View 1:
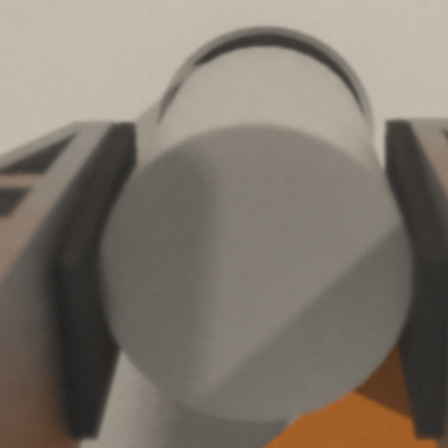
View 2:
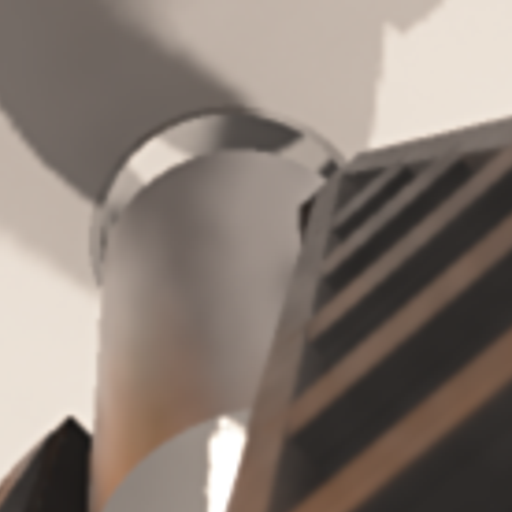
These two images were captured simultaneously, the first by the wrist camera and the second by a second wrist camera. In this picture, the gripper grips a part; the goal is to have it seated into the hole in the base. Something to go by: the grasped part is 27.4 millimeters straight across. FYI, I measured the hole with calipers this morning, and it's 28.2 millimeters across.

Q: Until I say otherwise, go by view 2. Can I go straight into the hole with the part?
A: Yes. It's lined up and straight, so push it straight in.
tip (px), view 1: (264, 149)
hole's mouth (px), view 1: (265, 134)
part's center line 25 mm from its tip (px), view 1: (260, 198)
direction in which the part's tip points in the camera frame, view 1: [0.03, -0.22, 0.98]
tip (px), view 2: (236, 277)
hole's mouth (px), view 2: (231, 243)
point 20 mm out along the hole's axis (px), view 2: (243, 323)
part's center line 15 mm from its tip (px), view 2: (246, 343)
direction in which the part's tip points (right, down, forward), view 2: [-0.07, -0.43, 0.90]
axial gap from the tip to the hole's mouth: 9 mm
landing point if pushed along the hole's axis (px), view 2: (231, 242)
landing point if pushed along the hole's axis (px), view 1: (265, 134)
